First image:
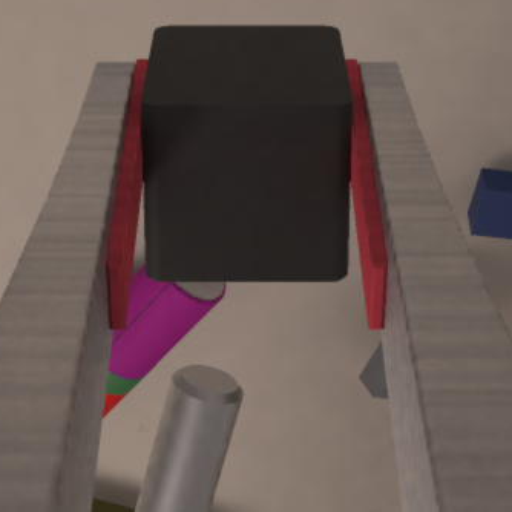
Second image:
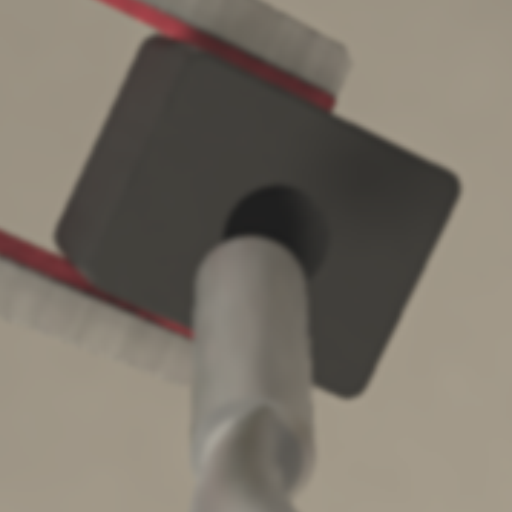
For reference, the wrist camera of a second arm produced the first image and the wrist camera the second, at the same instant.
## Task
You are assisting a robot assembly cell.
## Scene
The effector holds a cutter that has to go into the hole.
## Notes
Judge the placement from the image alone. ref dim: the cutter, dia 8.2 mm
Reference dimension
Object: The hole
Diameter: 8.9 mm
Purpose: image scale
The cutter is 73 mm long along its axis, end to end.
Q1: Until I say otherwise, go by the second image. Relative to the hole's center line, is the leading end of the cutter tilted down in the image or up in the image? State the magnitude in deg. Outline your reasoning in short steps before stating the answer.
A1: Leading end at [250, 285]
30 mm back along its center line: [252, 444]
If it were straight, that would be at [349, 360]
The difference has a component of 84.0 px down in the image
At about 15.01 px/mm, that's 84.0 / 15.01 = 5.6 mm
Its tail end leans asin(5.6 / 30) = 11° that way, so its leading end points up in the image
So: up, 11°

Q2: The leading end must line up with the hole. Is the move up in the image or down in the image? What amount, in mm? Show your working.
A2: Leading end at [250, 285], hole at [276, 239]
Gap along the axis ≈ 16.0 mm
Pushed straight in, it lands at [207, 253]
Its miss has a component of 12.1 px down in the image
Scale that way ≈ 12.29 px/mm
Offset = 12.1 / 12.29 = 1.0 mm
So: up, 1.0 mm

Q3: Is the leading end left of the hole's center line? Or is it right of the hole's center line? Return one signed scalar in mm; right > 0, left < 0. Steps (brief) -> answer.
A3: Leading end at [250, 285], hole at [276, 239]
Gap along the axis ≈ 16.0 mm
Pushed straight in, it lands at [207, 253]
Its miss has a component of 69.0 px left
Scale that way ≈ 12.13 px/mm
Offset = 69.0 / 12.13 = 5.7 mm
So: -5.7

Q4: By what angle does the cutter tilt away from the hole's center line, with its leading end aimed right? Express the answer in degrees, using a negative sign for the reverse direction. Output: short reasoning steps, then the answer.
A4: Leading end at [250, 285]
30 mm back along its center line: [252, 444]
If it were straight, that would be at [349, 360]
The difference has a component of 92.9 px left
At about 14.98 px/mm, that's 92.9 / 14.98 = 6.2 mm
Its tail end leans asin(6.2 / 30) = 12° that way, so its leading end points right
So: 12
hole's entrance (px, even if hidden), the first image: [240, 229]
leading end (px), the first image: [209, 379]
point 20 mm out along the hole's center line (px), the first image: [240, 387]
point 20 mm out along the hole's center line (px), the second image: [336, 278]
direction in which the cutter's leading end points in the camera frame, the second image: [-0.01, -0.45, 0.89]
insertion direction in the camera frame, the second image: [-0.22, -0.26, 0.94]
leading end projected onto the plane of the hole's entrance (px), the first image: [208, 248]
